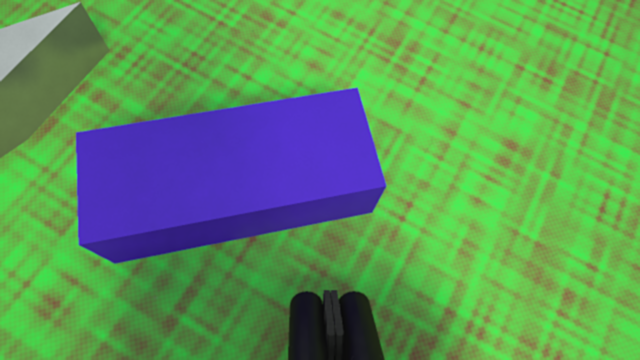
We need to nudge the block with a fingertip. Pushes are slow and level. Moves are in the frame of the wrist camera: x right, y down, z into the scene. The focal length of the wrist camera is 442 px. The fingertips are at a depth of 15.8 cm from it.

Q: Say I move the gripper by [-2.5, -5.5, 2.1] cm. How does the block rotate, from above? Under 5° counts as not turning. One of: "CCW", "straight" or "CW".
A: CCW

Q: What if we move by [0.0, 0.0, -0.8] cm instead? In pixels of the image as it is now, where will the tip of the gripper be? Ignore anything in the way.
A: [329, 320]

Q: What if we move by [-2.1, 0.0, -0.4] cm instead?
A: [269, 317]
